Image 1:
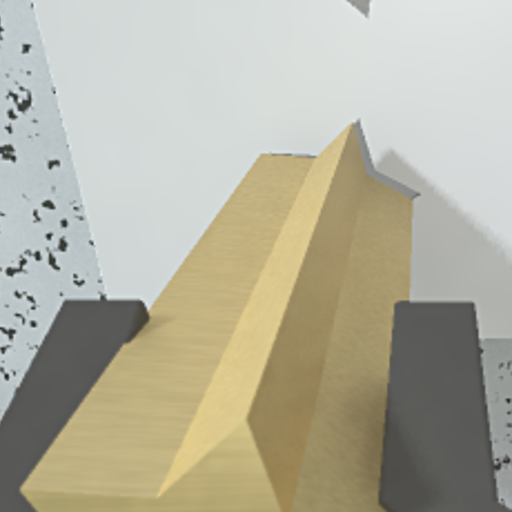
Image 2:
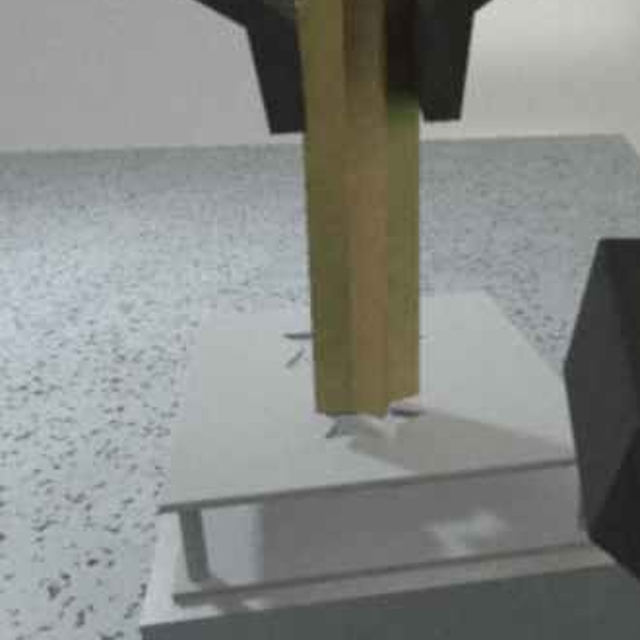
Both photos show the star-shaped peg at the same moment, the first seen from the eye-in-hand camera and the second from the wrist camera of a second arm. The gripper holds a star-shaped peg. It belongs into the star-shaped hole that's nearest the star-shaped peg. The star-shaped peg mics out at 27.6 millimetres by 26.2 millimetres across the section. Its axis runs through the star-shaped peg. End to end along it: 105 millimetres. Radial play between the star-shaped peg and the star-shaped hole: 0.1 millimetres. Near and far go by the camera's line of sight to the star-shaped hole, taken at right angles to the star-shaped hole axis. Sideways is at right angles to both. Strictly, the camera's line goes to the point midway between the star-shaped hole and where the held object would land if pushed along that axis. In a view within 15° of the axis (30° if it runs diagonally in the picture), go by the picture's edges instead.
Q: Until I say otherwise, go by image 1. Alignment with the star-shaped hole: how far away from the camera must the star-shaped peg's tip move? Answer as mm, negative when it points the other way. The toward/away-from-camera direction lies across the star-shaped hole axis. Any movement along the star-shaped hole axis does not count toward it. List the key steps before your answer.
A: Image 1: tip at (332, 200), star-shaped hole at (342, 197)
Image 2: tip at (362, 397), star-shaped hole at (367, 418)
Let g be the gap along the axis, d the offset away from image 1's camera, and s the offset to the right in image 1
s ≈ -1.4 mm
In image 1 it looks 1.3 mm out along the axis: 0.3 g + 0.95 d + 0.01 s = 1.3
In image 2 it looks 5.3 mm out along the axis: 0.9 g - 0.4 d - 0.18 s = 5.3
Solving: g = 5.5 mm, d = -0.3 mm
Final answer: +0.3
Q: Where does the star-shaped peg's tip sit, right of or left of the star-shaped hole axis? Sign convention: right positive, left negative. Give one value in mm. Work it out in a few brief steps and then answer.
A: Tip at (332, 200), star-shaped hole at (342, 197)
Gap along the axis ≈ 5.5 mm
Pushed straight in, it lands at (335, 192)
Its miss has a component of 7.7 px left
Scale that way ≈ 5.54 px/mm
Offset = 7.7 / 5.54 = 1.4 mm
Final answer: -1.4
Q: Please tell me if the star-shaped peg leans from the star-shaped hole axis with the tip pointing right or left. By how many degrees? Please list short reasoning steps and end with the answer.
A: Tip at (332, 200)
50 mm back along its center line: (297, 304)
If it were straight, that would be at (283, 308)
The difference has a component of 11.8 px right
At about 7.9 px/mm, that's 11.8 / 7.9 = 1.5 mm
Its rear end leans asin(1.5 / 50) = 2° that way, so its tip points left
Final answer: left, 2°
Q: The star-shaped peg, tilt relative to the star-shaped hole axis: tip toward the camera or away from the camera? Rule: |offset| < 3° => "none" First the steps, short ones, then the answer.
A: If it were straight, the star-shaped peg would be seen about 18° from end-on
It's seen about 16° from end-on
Its rear end leans 18 - 16 = 2° toward the camera, so its tip points away from the camera
Final answer: none
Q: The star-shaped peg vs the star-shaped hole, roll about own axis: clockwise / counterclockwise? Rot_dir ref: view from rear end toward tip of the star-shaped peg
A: clockwise
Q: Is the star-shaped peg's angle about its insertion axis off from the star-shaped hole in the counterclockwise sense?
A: No.
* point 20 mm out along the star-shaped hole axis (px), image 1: (327, 230)
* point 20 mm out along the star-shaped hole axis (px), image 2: (363, 344)
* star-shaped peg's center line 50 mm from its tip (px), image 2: (356, 197)
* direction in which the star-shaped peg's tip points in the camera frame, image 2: [0.01, 0.94, 0.33]
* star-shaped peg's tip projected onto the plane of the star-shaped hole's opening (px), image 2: (363, 417)
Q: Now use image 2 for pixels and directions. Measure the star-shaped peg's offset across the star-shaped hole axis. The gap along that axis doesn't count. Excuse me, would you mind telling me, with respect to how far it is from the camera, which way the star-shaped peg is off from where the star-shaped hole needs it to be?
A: Too far from the camera
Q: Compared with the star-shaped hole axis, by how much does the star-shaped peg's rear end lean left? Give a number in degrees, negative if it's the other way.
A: -2
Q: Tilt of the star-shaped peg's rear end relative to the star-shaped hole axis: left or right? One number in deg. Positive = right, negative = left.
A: +2
